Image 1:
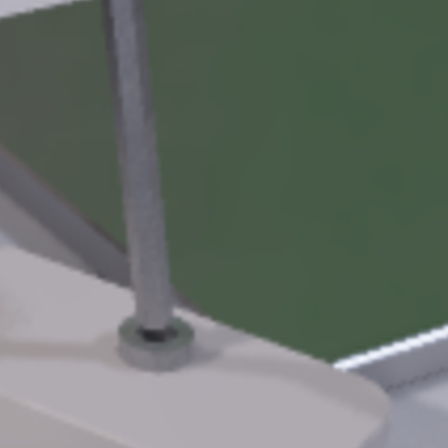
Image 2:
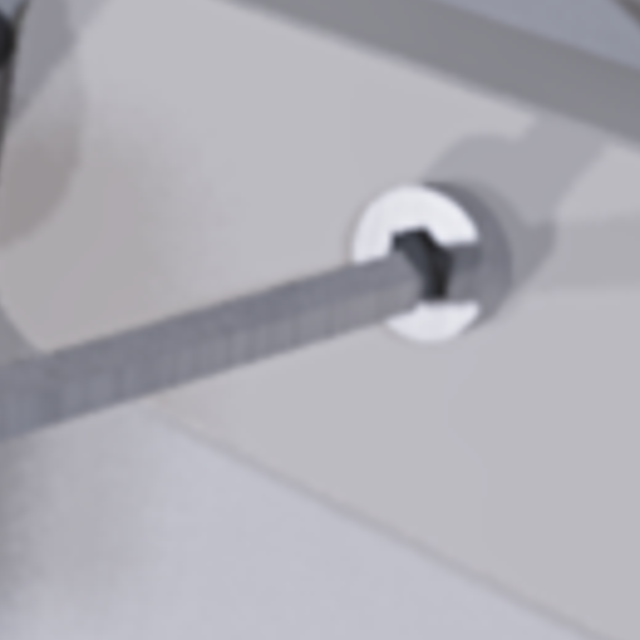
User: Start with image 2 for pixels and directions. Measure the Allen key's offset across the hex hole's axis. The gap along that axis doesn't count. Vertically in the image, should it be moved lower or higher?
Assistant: Higher

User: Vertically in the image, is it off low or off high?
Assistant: Low

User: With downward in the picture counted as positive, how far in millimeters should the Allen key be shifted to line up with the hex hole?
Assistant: -0.7 mm

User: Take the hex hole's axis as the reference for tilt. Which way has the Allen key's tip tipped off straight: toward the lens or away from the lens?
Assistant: Toward the lens, by 10°.

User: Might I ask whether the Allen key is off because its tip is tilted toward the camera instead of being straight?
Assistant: Yes

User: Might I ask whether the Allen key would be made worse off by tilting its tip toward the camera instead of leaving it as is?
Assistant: Yes
